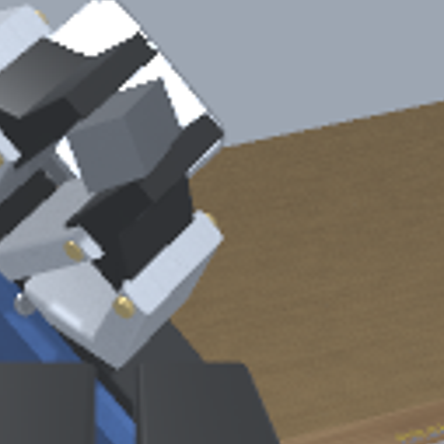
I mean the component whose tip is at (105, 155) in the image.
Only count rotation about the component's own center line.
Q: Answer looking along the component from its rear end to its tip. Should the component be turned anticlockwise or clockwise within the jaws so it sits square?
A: clockwise
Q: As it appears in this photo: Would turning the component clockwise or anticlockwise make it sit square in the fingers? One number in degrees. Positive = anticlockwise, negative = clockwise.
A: 20
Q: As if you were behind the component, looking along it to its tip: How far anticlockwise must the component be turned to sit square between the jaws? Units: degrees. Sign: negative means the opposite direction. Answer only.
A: -20
